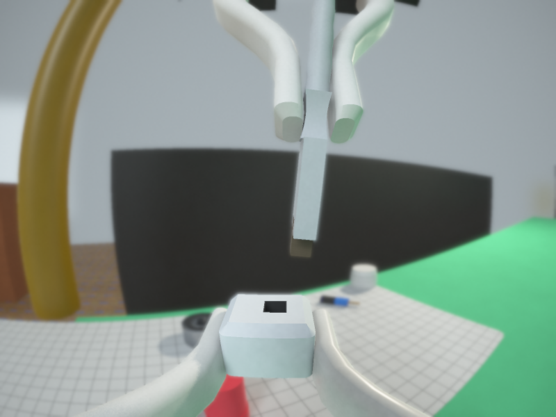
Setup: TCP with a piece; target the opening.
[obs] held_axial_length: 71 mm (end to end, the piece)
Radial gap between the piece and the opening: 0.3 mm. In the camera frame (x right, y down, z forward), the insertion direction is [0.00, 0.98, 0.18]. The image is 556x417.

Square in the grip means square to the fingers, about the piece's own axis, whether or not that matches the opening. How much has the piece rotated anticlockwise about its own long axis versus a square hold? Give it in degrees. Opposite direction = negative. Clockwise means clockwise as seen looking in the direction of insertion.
0
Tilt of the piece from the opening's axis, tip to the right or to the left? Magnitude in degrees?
6° left
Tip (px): [299, 253]
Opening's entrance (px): [275, 306]
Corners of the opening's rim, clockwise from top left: [265, 301], [285, 301], [286, 312], [263, 312]
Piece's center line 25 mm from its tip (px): [311, 144]
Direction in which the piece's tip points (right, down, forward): [-0.10, 0.98, 0.18]
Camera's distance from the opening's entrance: 6.5 cm
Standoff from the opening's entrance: 14.2 mm
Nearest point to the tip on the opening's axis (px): [274, 254]
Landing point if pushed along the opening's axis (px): [298, 305]
